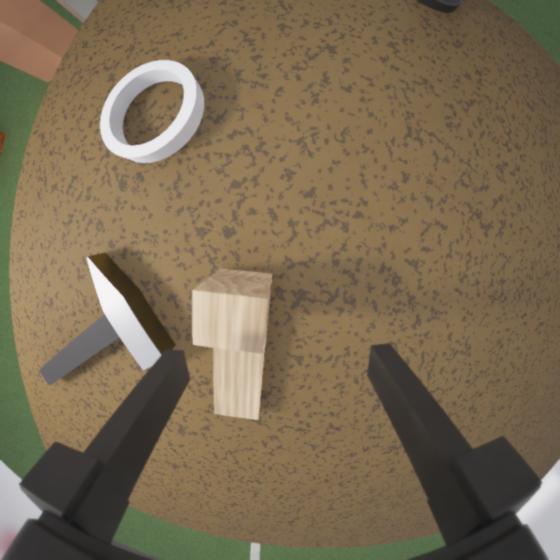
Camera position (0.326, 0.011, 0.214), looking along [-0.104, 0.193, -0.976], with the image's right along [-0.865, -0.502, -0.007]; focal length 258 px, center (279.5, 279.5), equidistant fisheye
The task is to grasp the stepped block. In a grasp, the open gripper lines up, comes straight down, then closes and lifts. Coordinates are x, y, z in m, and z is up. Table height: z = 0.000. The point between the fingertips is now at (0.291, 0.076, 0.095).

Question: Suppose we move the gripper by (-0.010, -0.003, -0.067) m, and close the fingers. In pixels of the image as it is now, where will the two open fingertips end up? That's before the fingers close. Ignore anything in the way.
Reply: (228, 323) and (354, 319)

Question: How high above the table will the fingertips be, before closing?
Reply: 0.027 m

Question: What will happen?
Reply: A finger hits the stepped block on the way in.
